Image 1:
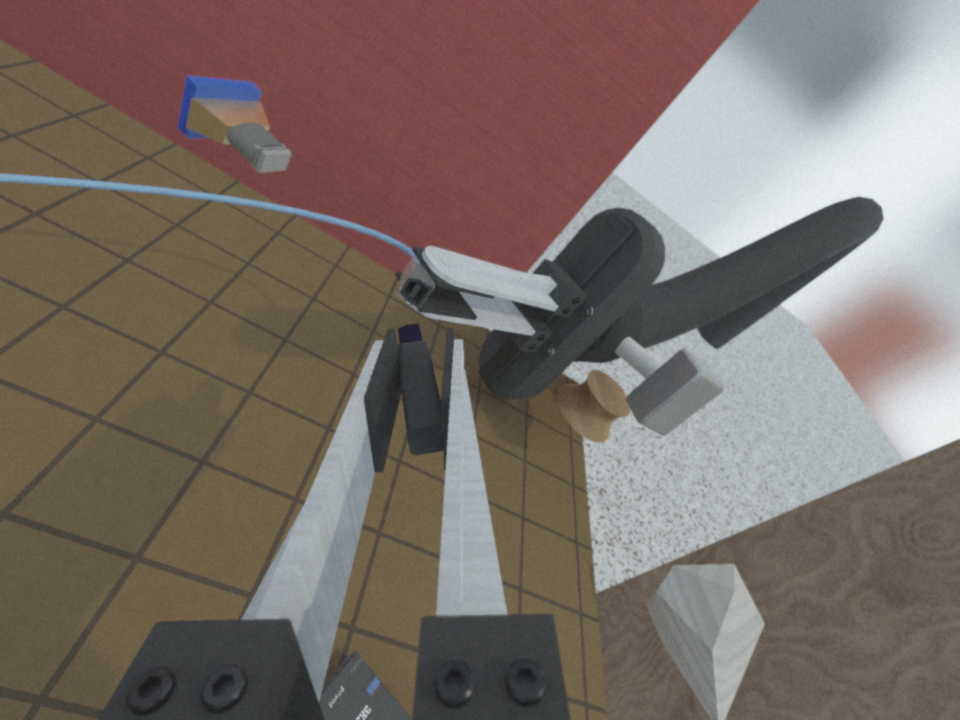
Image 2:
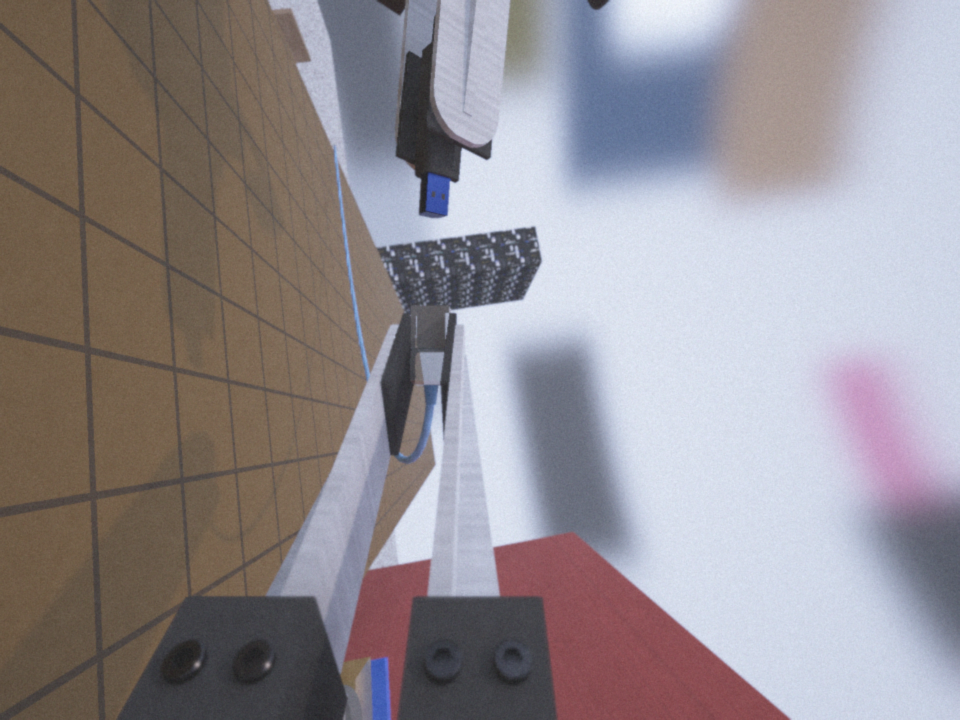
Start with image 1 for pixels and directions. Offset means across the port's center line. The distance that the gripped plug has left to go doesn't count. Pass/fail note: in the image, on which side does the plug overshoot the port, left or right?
Right
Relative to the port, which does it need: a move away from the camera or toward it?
toward
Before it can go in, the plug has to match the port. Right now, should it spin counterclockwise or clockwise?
clockwise
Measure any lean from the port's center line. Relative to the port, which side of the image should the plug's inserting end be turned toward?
Right
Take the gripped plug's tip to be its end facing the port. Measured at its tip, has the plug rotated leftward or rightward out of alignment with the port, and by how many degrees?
Leftward, 12°
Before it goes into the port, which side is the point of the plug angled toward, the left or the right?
It's angled toward the left.
